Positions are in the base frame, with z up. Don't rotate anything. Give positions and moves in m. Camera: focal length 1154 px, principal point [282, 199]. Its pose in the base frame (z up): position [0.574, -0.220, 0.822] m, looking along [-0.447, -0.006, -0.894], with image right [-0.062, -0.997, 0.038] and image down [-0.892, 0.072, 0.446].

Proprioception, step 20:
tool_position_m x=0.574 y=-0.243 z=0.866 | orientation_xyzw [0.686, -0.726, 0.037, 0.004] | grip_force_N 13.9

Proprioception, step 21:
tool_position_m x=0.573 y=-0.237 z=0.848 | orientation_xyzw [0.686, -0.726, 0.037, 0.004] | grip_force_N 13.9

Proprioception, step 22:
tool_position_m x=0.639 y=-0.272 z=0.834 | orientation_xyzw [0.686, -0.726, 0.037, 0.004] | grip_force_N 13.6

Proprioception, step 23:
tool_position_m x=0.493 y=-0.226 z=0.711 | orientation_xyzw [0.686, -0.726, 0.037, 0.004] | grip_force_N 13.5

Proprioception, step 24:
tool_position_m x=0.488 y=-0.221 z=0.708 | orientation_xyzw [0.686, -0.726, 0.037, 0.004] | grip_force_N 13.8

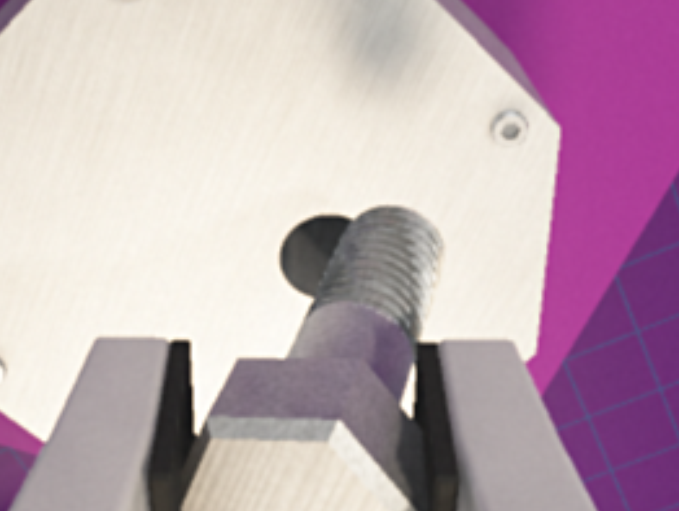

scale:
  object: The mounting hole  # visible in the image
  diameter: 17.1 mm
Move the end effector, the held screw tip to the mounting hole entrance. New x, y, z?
x=0.474 y=-0.212 z=0.685
